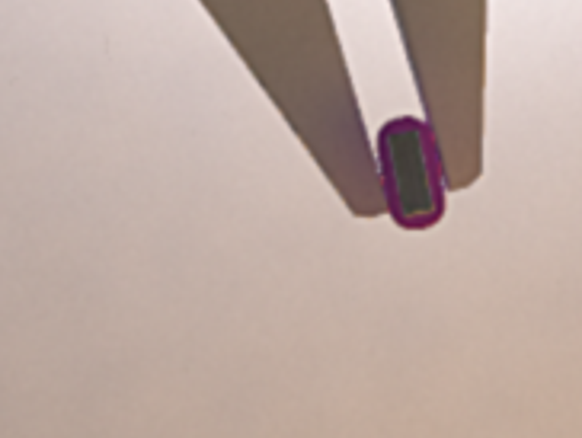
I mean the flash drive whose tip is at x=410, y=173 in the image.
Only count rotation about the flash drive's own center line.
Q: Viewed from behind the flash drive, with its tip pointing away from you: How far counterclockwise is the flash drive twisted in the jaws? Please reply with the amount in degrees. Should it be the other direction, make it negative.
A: 6.4
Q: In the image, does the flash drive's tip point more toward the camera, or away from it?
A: toward
